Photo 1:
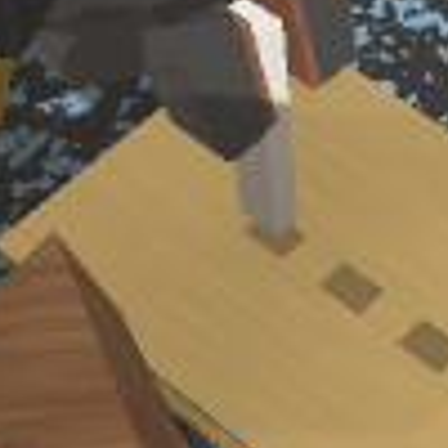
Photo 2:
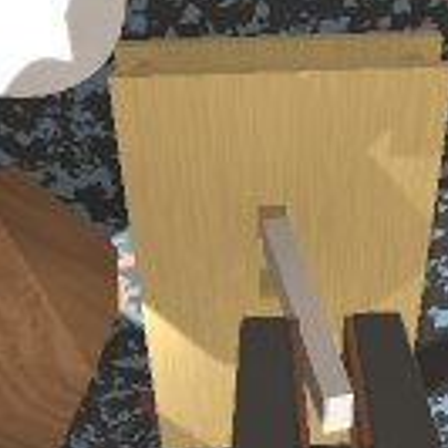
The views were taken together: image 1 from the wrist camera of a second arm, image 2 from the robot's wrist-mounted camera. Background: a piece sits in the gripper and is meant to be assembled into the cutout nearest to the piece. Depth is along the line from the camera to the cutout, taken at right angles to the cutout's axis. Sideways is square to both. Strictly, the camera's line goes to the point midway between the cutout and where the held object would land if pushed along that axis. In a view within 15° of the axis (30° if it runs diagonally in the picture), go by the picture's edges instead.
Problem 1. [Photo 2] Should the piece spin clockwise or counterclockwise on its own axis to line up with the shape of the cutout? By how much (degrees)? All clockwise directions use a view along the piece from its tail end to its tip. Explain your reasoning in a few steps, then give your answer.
Across its tip, its midline runs from (262, 236) to (286, 232)
Matched to the cutout, that would run from (262, 236) to (286, 232)
So it's rolled about 0°
Final answer: 0°
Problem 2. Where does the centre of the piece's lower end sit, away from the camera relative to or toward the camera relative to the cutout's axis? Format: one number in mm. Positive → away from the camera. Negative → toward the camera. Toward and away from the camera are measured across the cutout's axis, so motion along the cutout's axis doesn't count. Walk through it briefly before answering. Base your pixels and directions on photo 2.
Photo 2: tip at (274, 234), cutout at (272, 222)
Photo 1: tip at (269, 215), cutout at (275, 233)
Let g be the gap along the axis, d the offset away from photo 2's camera, and s the offset to the right in photo 2
s ≈ 0.4 mm
In photo 2 it looks 2.5 mm out along the axis: 0.68 g + 0.73 d = 2.5
In photo 1 it looks 3.1 mm out along the axis: 0.59 g - 0.69 d + 0.42 s = 3.1
Solving: g = 4.3 mm, d = -0.6 mm
Final answer: -0.6
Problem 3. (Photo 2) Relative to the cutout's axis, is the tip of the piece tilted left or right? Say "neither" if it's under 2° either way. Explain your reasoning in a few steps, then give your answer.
Tip at (274, 234)
30 mm back along its center line: (315, 350)
If it were straight, that would be at (283, 358)
The difference has a component of 32.5 px right
At about 5.92 px/mm, that's 32.5 / 5.92 = 5.5 mm
Its tail end leans asin(5.5 / 30) = 11° that way, so its tip points left
Final answer: Left
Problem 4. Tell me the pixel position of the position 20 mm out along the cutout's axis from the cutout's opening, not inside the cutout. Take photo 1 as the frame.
(252, 162)
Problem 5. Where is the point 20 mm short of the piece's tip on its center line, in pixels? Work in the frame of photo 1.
(261, 127)
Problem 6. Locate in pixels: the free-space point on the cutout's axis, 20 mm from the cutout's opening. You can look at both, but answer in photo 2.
(277, 297)
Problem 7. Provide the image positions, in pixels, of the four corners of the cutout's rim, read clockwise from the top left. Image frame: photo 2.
(257, 205), (286, 204), (286, 238), (258, 239)
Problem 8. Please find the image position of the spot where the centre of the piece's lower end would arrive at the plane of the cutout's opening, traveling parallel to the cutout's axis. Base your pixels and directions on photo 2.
(273, 220)
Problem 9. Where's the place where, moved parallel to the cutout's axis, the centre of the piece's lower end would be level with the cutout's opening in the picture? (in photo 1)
(274, 230)
